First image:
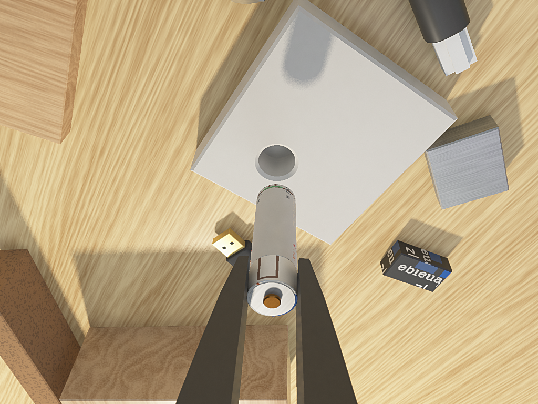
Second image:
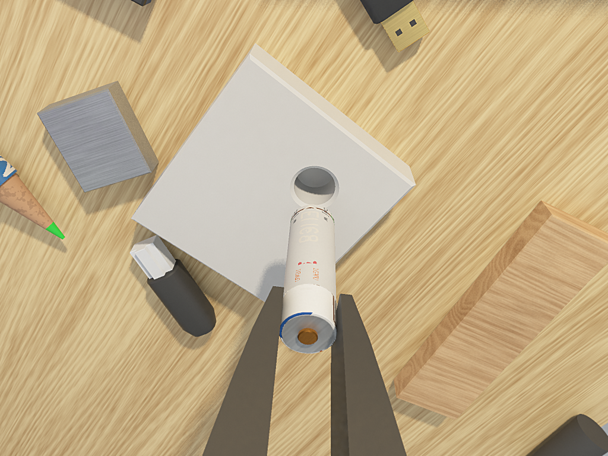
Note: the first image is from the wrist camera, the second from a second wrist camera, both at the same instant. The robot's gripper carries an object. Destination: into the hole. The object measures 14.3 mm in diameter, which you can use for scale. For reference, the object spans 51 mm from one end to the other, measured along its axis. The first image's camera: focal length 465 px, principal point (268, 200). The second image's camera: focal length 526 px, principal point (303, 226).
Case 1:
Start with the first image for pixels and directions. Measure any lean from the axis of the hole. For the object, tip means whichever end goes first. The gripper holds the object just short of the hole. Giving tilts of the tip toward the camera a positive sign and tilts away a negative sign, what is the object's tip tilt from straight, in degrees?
-3.2°
